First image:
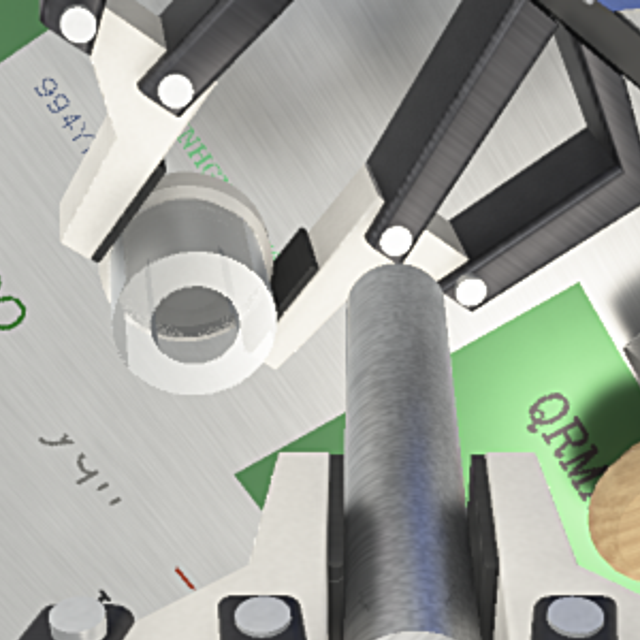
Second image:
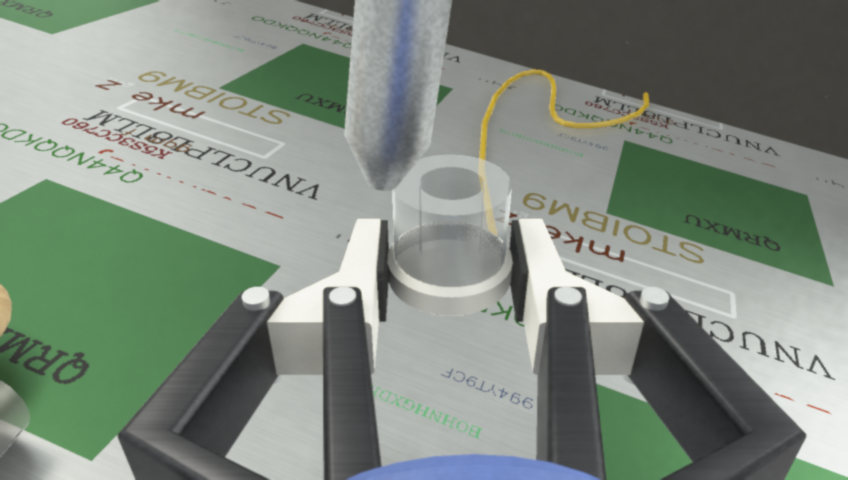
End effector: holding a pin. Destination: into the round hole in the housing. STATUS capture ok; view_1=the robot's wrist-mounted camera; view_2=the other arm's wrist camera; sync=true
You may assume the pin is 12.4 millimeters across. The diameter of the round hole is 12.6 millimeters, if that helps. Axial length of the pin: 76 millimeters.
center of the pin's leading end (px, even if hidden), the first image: (394, 280)
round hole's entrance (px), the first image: (195, 325)
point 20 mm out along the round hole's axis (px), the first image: (206, 402)
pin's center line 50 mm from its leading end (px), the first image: (405, 508)
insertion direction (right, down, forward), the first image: [-0.16, -0.60, 0.78]
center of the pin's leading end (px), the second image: (382, 184)
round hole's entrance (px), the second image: (451, 182)
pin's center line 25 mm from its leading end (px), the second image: (402, 12)
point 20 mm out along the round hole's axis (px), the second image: (454, 85)
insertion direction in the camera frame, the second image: [0.00, 0.82, 0.58]
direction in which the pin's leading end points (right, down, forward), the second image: [-0.13, 0.86, 0.50]
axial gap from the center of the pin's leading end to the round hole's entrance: 15.2 mm
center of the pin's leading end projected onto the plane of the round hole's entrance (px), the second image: (385, 265)
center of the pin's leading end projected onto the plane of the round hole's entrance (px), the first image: (374, 227)

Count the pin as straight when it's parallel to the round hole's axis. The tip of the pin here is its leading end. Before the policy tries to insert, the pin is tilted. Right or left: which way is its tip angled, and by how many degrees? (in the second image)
Left, 8 degrees

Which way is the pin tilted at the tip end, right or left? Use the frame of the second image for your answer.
Left

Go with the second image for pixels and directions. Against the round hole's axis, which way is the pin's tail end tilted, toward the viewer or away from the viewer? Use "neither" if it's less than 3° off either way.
away

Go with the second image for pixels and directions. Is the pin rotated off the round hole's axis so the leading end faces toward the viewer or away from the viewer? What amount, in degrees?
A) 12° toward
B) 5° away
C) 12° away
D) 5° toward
D

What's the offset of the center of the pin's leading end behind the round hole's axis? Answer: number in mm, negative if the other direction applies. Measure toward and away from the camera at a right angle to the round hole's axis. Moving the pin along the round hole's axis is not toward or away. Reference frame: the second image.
-26.3
